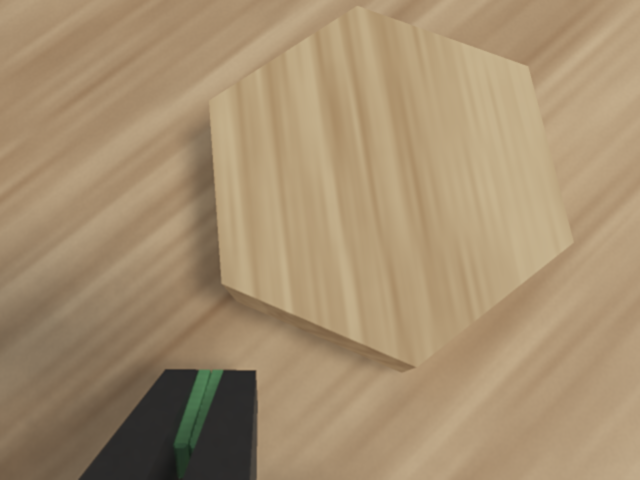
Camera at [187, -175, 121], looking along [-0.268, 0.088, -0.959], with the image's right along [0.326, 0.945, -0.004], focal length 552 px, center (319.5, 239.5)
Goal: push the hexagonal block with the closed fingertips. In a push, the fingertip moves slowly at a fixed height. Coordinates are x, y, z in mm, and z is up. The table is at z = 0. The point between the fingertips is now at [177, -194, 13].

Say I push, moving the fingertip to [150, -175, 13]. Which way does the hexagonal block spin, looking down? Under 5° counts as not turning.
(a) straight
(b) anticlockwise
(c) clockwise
c

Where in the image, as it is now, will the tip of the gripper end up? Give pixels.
[264, 228]

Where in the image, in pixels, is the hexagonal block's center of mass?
[379, 186]
